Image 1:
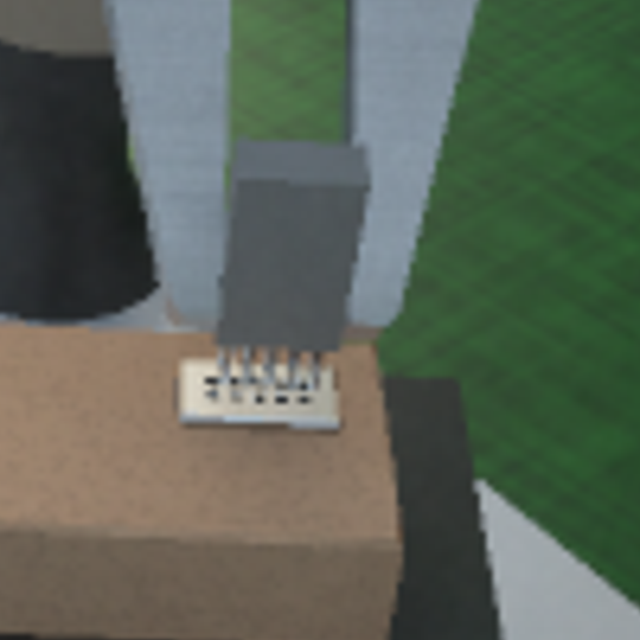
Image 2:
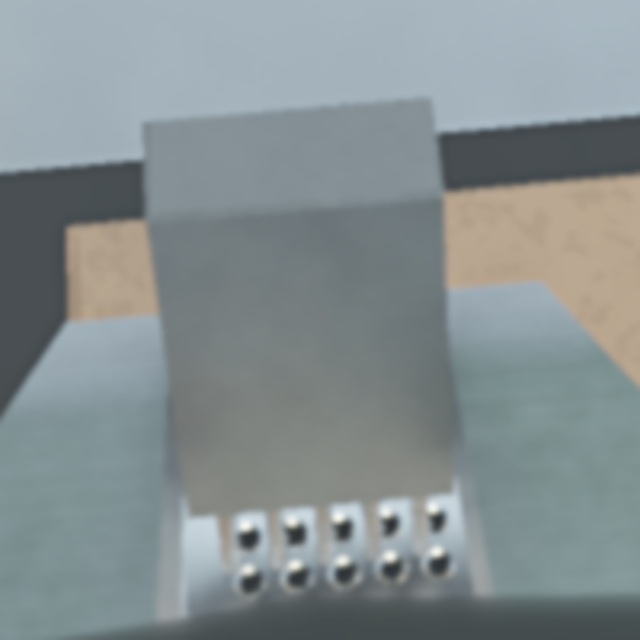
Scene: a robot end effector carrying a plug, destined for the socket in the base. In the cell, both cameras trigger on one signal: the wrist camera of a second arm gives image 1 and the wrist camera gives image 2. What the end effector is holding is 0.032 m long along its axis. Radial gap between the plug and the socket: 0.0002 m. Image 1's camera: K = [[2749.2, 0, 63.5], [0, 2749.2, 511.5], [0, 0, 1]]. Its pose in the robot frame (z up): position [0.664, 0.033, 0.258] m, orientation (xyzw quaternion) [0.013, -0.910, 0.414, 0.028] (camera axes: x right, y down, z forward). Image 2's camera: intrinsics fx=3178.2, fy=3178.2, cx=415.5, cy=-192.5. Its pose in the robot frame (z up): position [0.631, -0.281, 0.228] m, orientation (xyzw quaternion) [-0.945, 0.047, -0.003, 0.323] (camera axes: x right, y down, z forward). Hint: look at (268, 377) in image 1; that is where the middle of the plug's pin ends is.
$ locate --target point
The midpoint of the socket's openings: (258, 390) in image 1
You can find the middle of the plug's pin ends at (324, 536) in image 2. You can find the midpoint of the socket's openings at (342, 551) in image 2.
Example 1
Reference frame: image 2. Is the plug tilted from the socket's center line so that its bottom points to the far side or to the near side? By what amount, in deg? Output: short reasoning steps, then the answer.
If it were straight, the plug would be seen about 25° from end-on
It's seen about 33° from end-on
Its rear end leans 33 - 25 = 8° to the far side, so its bottom points to the near side
So: Near side, 8 degrees
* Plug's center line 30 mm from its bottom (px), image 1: (300, 175)
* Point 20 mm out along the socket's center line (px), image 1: (279, 244)
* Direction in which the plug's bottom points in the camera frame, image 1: [-0.05, 0.66, 0.75]
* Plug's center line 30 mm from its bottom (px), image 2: (293, 184)
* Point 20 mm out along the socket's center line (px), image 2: (325, 377)
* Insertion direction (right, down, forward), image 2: [0.02, 0.61, 0.79]
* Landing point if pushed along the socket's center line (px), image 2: (326, 551)
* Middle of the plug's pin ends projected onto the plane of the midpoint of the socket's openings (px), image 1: (266, 391)
